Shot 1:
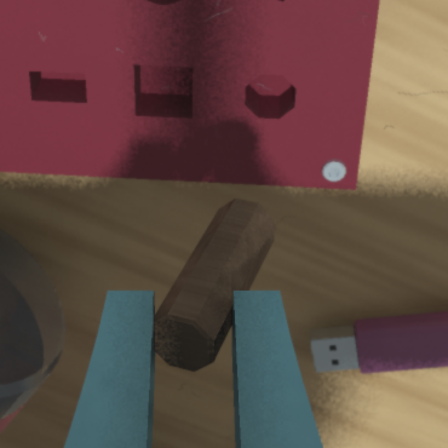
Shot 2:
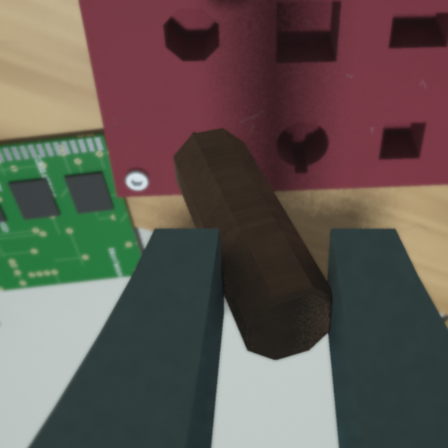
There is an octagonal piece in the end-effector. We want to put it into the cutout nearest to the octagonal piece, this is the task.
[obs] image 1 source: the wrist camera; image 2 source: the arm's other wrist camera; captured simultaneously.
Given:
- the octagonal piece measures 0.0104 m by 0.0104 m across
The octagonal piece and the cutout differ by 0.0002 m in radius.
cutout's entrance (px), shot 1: [270, 96]
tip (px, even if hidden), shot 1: [247, 223]
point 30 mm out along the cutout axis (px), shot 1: [268, 174]
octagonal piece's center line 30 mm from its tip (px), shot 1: [187, 332]
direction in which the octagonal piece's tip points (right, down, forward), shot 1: [0.35, -0.51, 0.79]
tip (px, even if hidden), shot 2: [209, 159]
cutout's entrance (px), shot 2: [191, 35]
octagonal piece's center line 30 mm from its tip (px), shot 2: [283, 307]
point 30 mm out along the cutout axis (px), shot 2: [187, 113]
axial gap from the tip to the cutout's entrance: 44.6 mm
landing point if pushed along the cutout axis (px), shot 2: [210, 31]
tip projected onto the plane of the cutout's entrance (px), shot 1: [253, 99]

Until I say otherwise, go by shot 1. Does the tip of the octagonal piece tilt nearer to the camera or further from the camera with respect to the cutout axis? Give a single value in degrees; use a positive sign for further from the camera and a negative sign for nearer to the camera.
+0.8

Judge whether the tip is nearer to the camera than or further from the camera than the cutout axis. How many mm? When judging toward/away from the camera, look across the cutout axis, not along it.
further, 0.7 mm

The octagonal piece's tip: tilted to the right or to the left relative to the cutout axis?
right

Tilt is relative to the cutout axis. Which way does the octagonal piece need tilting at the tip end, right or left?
Left
